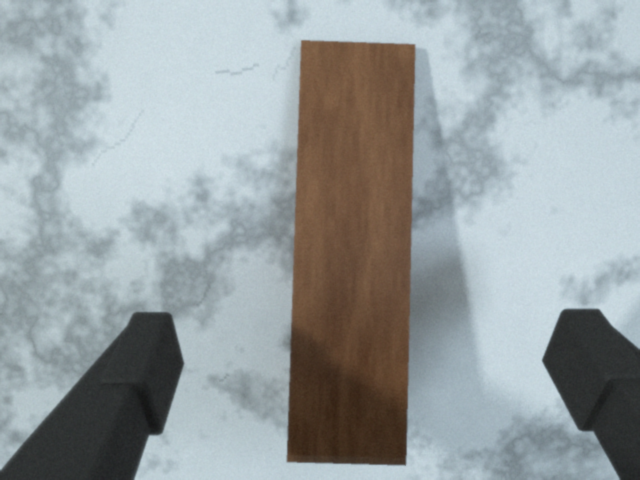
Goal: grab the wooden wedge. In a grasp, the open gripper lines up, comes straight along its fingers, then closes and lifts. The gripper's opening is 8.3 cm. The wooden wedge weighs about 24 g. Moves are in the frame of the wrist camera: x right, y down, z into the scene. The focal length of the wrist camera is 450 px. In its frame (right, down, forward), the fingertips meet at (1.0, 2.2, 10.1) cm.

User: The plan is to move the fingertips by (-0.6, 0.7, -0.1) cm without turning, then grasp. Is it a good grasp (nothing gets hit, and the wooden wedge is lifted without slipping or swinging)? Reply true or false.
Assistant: false

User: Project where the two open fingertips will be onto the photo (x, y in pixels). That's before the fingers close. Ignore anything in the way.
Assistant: (150, 370) and (524, 367)

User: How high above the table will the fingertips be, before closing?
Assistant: 2.9 cm
